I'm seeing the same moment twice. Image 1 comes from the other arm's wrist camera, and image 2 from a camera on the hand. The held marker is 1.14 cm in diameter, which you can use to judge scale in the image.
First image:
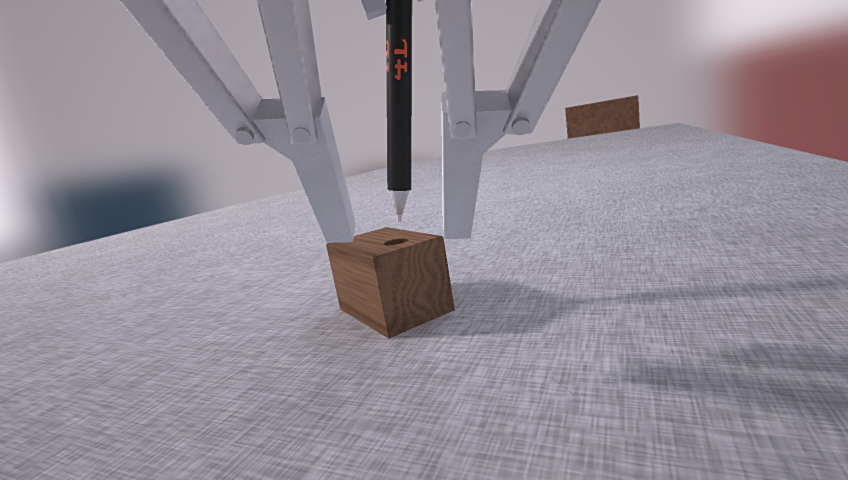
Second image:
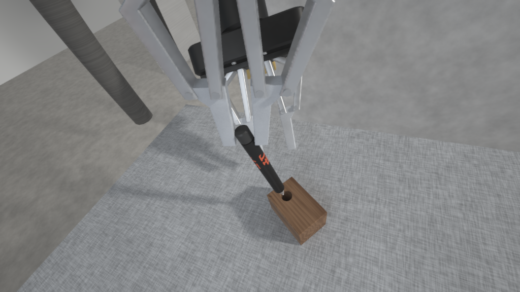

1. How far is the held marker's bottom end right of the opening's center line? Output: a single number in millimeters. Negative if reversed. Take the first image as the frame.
3.0
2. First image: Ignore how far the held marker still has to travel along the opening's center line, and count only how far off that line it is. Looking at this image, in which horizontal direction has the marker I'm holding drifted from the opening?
To the right.
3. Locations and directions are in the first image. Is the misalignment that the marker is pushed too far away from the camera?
Yes
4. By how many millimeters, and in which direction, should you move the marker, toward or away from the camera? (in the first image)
2.1 mm toward the camera
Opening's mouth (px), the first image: (396, 241)
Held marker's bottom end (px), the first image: (399, 222)
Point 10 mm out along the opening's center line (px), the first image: (392, 221)
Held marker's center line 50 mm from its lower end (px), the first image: (399, 114)
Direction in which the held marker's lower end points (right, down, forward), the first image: [-0.01, 0.97, 0.22]
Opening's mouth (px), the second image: (286, 195)
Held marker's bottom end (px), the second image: (283, 194)
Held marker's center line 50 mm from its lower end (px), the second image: (268, 171)
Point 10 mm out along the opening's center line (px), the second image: (285, 191)
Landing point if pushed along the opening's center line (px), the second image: (284, 197)
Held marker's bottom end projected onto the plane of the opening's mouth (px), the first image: (402, 239)
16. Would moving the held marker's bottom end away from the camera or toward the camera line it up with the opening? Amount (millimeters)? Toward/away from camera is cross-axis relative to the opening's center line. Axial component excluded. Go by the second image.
Away, 2.0 mm
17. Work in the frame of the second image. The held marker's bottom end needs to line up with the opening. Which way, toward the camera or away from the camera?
Away
